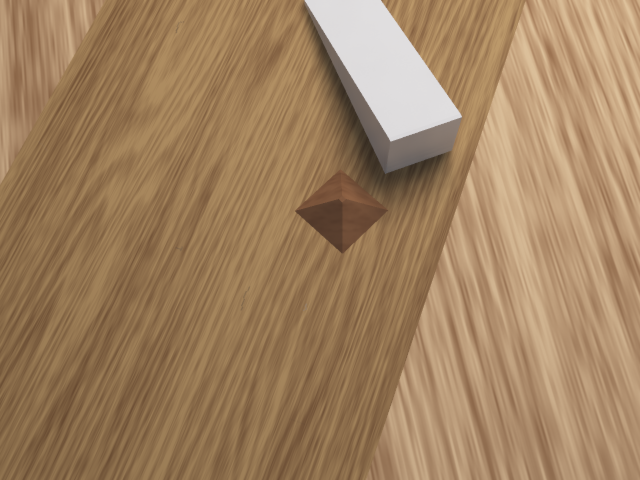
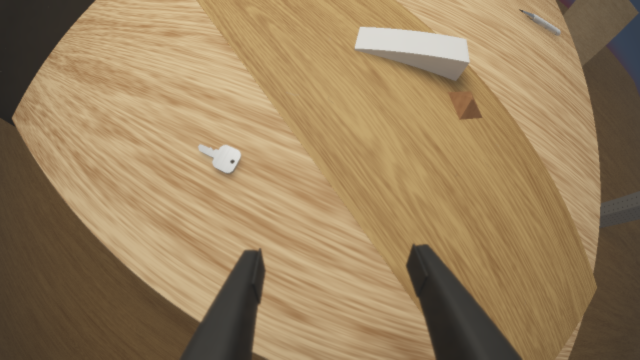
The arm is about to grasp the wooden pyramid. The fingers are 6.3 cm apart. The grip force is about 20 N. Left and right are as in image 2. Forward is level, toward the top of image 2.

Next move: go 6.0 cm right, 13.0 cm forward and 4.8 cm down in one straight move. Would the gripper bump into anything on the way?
No.
